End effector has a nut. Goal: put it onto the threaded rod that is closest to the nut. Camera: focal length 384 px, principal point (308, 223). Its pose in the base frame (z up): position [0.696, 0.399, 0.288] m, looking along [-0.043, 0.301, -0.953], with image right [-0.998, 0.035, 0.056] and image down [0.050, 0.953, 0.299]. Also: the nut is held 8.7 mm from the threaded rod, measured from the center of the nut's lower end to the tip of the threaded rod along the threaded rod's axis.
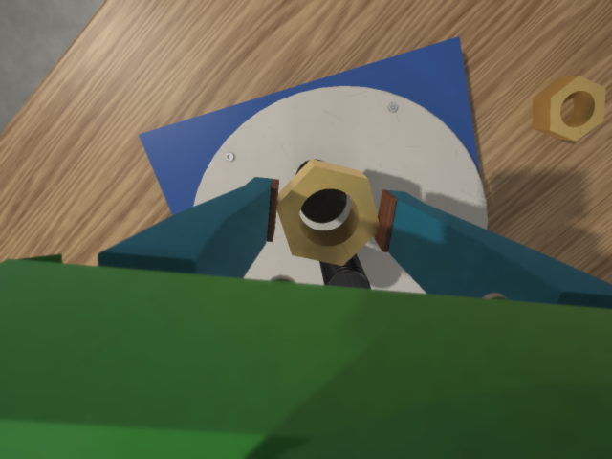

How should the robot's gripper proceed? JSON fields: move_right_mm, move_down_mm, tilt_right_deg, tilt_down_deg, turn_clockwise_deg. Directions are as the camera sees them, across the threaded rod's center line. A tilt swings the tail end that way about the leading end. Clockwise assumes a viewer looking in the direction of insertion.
{"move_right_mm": 0.0, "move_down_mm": 0.0, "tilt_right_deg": 0, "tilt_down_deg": 0, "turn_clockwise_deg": 0}

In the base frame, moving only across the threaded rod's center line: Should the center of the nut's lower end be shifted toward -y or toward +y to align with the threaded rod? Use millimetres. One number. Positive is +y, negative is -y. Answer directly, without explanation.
0.0

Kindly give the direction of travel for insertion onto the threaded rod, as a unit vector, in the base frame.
[0.00, 0.00, -1.00]

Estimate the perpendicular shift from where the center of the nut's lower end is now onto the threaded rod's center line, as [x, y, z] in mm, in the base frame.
[0.0, 0.0, 0.0]

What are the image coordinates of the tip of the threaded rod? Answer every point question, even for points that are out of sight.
(322, 200)

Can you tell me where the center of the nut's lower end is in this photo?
(324, 205)

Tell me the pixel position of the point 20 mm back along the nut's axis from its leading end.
(329, 217)

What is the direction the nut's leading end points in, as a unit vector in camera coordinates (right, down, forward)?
[-0.05, -0.30, 0.95]

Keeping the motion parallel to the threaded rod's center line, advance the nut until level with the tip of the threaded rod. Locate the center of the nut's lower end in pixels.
(322, 200)
